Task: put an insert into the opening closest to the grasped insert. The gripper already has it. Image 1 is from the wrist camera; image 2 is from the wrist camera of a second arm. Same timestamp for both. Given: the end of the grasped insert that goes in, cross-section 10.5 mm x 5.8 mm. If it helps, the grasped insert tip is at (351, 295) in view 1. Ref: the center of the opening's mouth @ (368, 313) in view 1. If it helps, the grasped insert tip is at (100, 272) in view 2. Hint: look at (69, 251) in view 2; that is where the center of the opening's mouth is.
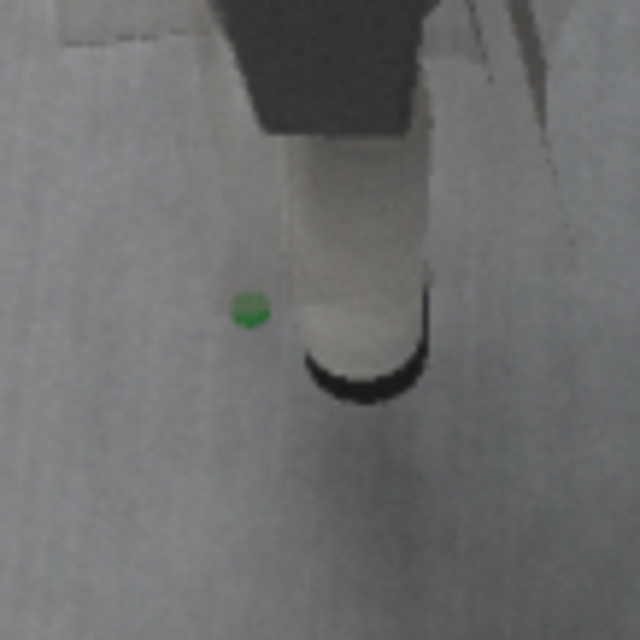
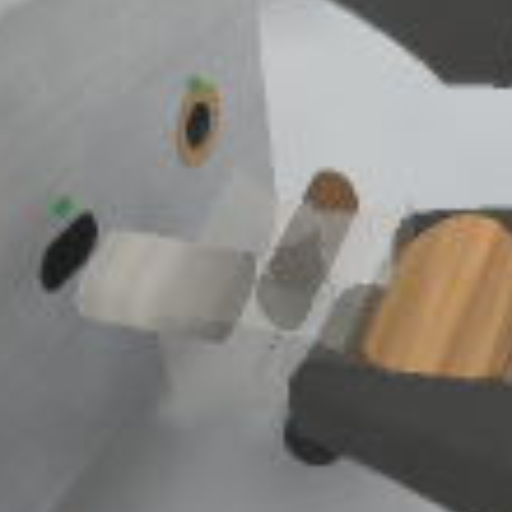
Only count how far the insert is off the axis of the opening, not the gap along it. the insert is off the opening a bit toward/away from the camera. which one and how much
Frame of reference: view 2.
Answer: toward, 2.7 mm

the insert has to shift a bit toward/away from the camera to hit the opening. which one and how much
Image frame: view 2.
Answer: away, 2.7 mm

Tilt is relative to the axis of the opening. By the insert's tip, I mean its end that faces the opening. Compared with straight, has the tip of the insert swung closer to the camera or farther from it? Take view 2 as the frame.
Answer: closer

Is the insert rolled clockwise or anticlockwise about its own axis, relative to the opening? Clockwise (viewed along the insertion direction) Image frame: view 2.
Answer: Anticlockwise

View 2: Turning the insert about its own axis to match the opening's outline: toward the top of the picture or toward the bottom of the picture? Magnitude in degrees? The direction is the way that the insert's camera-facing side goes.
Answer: 13 deg up

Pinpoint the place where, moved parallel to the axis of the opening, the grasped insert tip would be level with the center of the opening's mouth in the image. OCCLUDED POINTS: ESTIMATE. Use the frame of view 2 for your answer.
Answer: (52, 264)

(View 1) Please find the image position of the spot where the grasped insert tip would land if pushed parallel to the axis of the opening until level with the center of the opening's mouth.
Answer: (355, 365)

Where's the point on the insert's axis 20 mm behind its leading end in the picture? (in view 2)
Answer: (275, 304)

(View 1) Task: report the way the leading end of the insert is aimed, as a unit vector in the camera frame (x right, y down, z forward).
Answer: [-0.06, 0.52, 0.85]

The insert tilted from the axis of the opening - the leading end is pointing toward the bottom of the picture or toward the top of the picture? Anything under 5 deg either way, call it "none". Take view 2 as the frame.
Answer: none

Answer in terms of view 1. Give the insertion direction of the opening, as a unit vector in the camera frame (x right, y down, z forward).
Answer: [-0.01, 0.47, 0.88]

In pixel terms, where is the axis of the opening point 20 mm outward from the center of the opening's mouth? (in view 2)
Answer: (234, 280)

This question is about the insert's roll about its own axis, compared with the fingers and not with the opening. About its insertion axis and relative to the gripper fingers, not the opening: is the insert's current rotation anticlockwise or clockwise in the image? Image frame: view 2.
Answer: anticlockwise

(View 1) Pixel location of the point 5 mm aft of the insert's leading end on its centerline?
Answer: (353, 227)
